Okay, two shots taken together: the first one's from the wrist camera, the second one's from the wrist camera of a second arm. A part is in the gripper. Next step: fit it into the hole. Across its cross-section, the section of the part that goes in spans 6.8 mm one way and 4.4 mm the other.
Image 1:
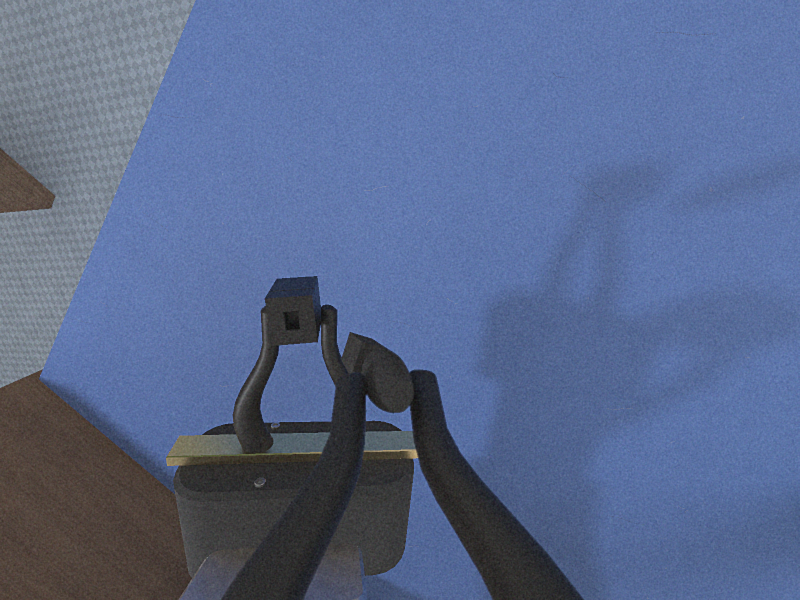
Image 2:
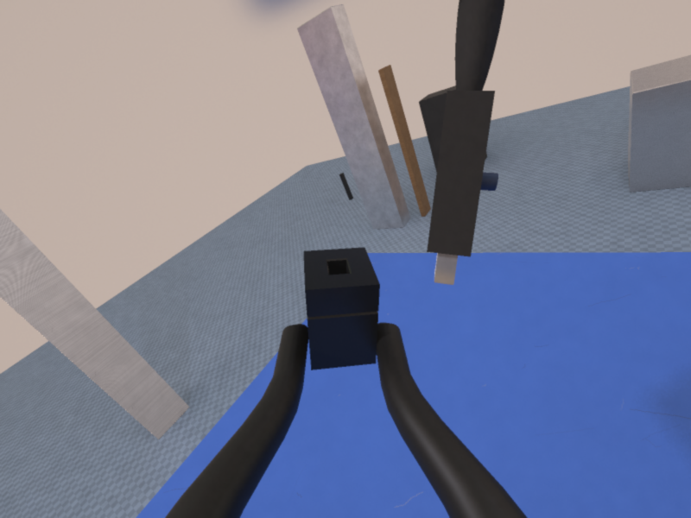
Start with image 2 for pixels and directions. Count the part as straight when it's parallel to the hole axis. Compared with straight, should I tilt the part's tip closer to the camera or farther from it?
Farther from the camera.

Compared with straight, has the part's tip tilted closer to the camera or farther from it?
Closer to the camera.

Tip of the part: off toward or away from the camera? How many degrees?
Toward, 20.3°

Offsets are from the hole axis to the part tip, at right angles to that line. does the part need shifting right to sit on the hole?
no

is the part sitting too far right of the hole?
yes

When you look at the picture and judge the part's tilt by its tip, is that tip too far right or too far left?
The tip is too far left.

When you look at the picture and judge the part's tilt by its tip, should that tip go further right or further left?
The tip should go further right.

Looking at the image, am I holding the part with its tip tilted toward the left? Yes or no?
Yes

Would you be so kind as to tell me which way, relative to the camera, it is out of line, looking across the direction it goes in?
Toward the camera
